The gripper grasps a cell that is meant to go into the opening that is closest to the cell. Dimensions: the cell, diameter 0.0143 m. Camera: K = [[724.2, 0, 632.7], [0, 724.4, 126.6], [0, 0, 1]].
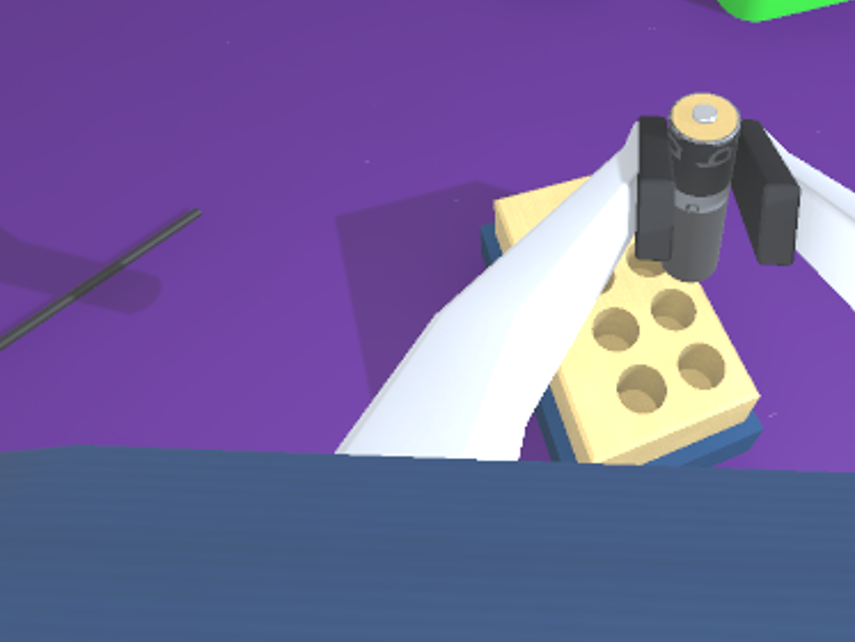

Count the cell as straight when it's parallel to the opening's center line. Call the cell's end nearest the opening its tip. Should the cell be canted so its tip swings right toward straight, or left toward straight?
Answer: Left
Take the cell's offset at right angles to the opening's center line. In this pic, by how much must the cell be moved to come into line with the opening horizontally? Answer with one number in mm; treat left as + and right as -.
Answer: +1.2 mm
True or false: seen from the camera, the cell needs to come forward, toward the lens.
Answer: True
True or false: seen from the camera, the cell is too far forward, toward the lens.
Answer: False
